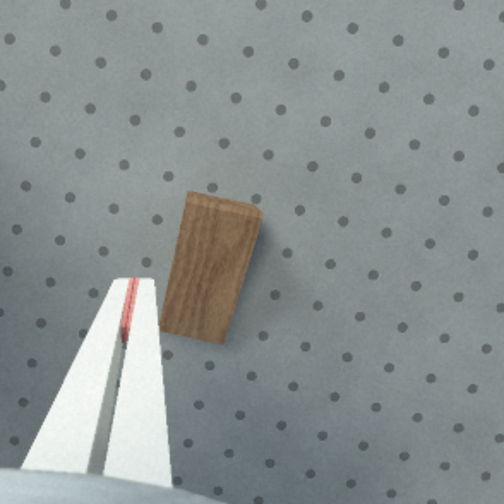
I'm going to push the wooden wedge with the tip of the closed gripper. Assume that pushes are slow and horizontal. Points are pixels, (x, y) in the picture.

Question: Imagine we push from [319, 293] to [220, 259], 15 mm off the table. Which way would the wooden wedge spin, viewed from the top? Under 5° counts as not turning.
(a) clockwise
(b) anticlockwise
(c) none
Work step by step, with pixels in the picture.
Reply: In the picture, it goes mostly left.
The center of mass is at [210, 253]. Projected to the push's height, it's at [211, 257].
The push's line passes through the center of mass.
Pushing left, through the center of mass, slides it with almost no turn.
Answer: c
